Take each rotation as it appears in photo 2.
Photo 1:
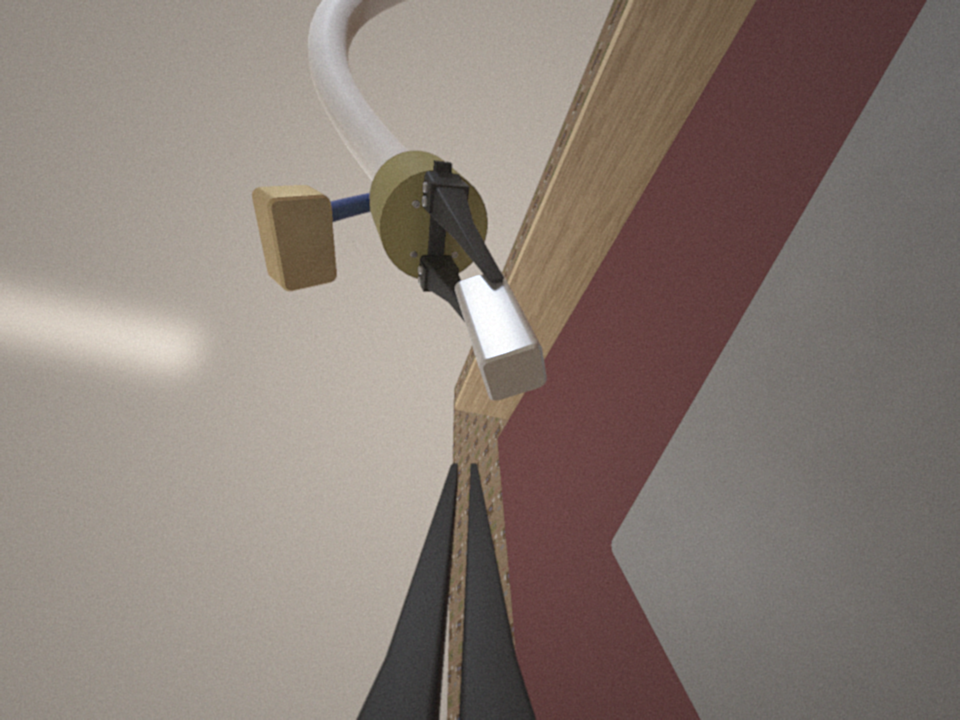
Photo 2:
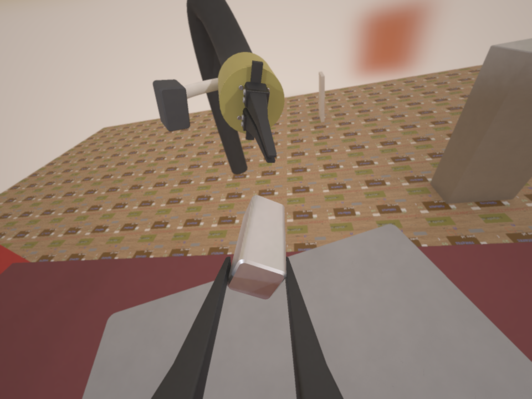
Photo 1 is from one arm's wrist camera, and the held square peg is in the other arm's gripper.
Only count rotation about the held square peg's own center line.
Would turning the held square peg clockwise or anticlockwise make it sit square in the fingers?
anticlockwise
